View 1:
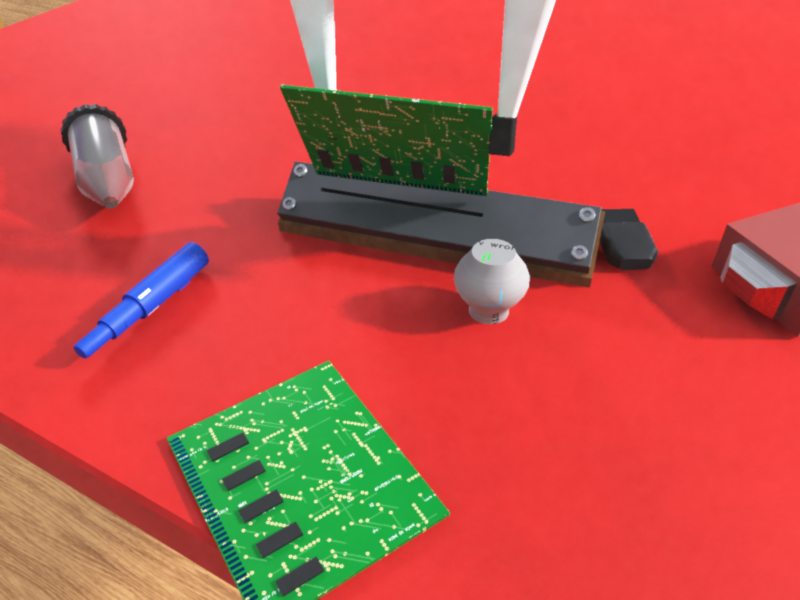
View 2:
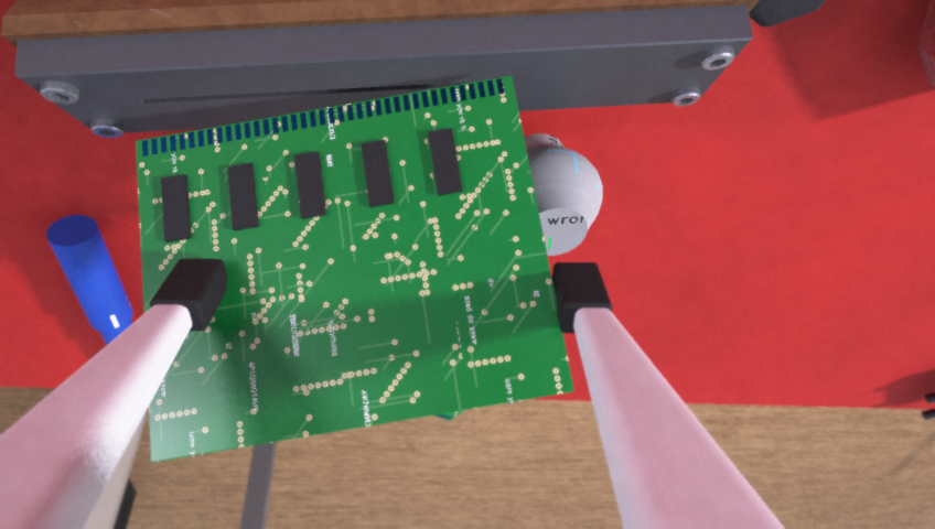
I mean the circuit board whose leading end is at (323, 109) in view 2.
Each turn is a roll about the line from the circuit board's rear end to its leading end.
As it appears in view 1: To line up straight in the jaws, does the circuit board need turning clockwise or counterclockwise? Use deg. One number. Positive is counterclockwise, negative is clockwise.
-4

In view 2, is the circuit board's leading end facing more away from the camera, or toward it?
Away

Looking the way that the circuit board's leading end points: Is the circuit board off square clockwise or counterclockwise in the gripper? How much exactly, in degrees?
Counterclockwise, 4°

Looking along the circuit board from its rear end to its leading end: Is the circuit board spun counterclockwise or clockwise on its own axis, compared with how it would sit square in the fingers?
Counterclockwise
